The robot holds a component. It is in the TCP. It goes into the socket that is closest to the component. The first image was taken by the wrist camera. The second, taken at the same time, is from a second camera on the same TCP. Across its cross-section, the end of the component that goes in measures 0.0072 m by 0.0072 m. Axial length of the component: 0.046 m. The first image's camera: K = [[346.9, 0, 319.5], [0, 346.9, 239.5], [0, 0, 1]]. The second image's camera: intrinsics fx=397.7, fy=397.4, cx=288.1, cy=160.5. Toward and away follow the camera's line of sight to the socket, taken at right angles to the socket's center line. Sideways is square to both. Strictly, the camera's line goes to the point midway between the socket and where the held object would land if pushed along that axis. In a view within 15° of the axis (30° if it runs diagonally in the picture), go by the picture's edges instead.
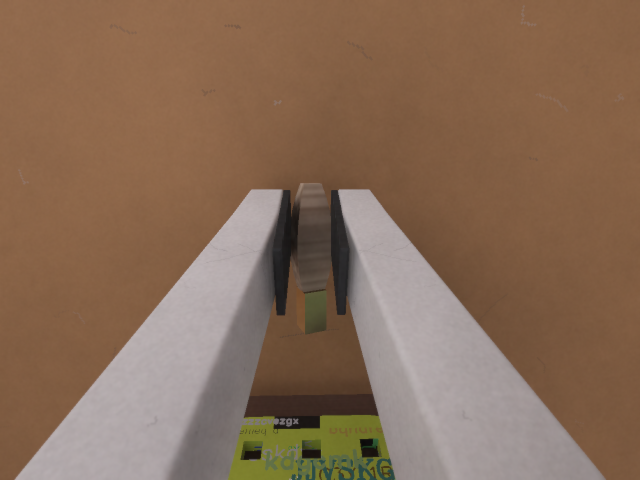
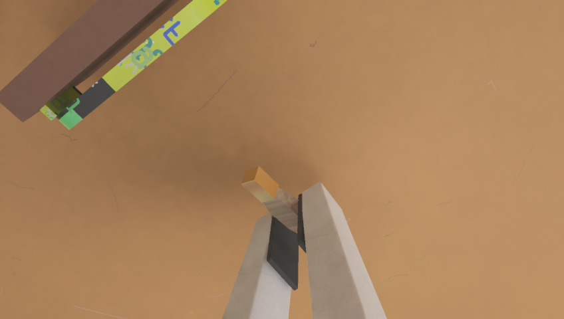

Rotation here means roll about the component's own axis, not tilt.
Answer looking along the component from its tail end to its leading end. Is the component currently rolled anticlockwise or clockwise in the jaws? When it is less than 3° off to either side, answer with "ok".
Anticlockwise
